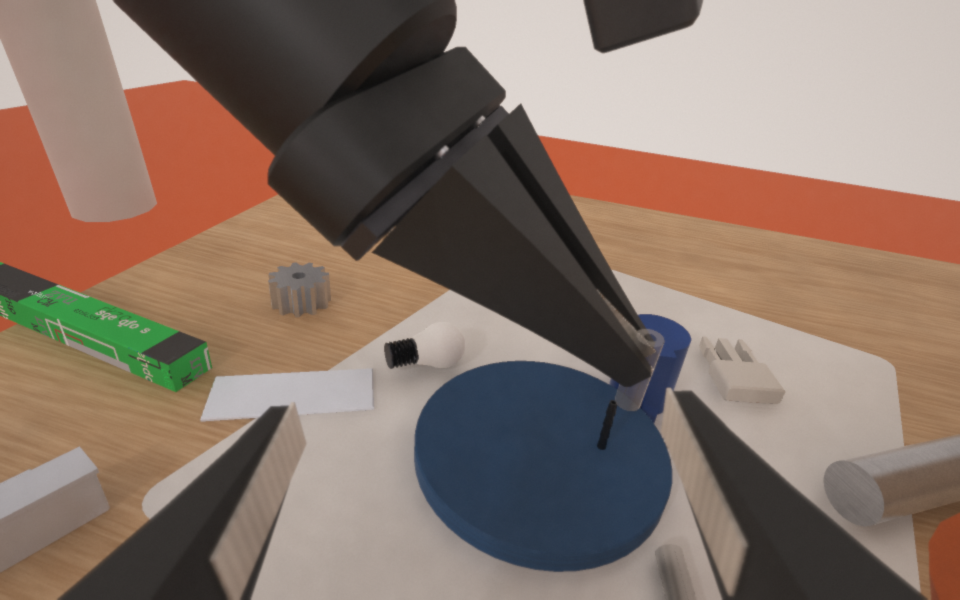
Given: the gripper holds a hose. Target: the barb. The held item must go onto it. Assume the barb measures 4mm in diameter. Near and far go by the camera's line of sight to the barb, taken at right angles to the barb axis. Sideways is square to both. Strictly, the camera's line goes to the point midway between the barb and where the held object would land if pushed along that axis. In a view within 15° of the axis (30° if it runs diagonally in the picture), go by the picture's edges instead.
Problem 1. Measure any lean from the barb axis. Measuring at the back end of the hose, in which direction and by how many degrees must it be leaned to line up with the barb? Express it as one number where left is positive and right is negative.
+2.1°
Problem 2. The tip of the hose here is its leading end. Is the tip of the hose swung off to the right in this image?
No.
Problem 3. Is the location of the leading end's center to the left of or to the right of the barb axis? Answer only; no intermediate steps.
right
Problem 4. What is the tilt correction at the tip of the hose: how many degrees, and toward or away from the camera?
4.8° toward the camera
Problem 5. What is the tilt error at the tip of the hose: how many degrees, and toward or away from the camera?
4.8° away from the camera
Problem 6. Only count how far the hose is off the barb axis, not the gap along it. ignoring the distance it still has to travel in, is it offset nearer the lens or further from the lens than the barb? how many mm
nearer the lens, 2.2 mm
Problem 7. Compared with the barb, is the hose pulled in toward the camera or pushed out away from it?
Pulled in
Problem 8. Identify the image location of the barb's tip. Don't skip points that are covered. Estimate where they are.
x=613, y=402
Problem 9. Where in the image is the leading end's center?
x=627, y=402
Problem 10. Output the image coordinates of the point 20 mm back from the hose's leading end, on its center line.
x=640, y=364
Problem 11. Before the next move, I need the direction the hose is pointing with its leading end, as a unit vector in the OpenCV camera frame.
[-0.09, 0.80, 0.59]
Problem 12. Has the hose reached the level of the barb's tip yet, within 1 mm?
no
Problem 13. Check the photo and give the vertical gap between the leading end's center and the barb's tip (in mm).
4.0
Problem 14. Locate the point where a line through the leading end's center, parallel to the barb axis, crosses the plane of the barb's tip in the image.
x=625, y=409
